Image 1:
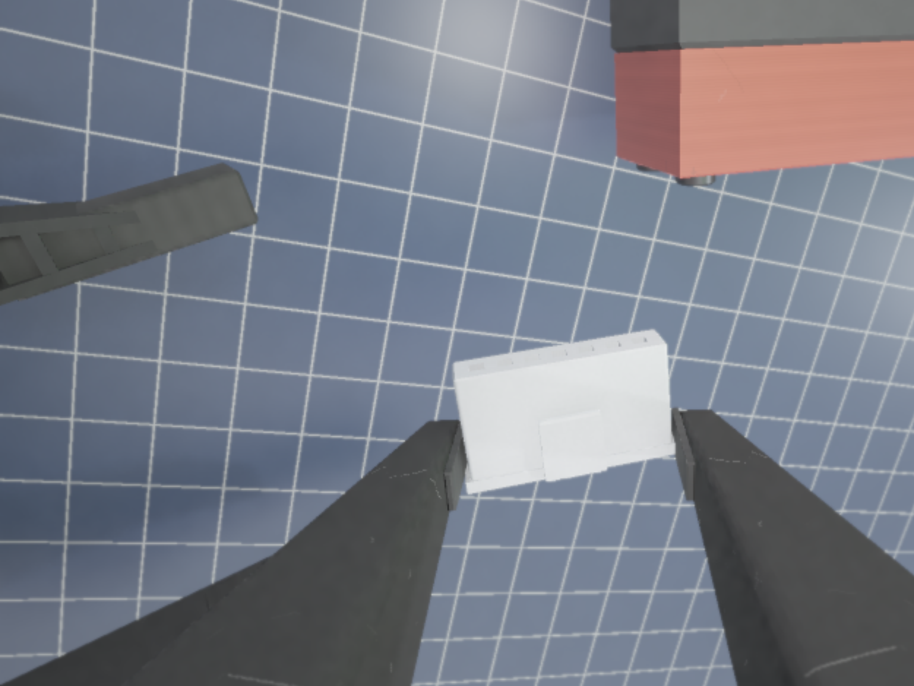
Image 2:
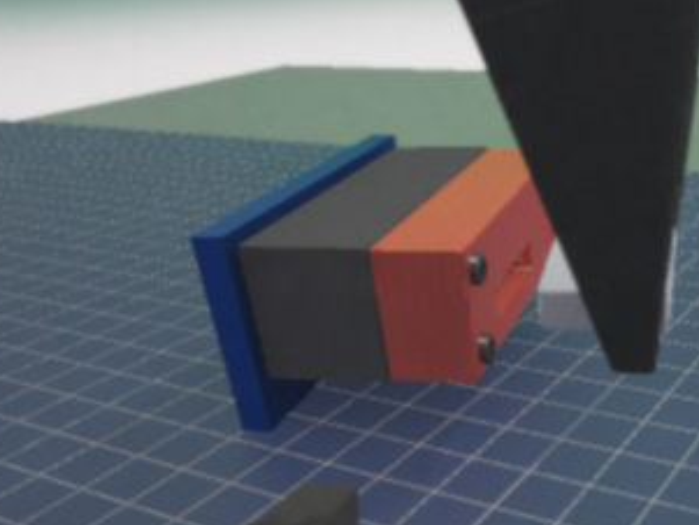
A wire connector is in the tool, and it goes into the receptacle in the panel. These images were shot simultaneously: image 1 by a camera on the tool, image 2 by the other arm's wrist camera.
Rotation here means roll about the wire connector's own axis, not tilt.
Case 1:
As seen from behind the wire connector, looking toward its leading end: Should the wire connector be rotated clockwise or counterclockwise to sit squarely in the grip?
counterclockwise
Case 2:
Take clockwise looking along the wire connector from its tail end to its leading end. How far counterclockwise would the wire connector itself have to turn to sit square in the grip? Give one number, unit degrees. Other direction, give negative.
10
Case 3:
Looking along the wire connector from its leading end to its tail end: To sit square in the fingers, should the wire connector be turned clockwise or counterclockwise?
clockwise
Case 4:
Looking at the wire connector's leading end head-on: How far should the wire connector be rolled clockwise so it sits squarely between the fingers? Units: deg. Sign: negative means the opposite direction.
10
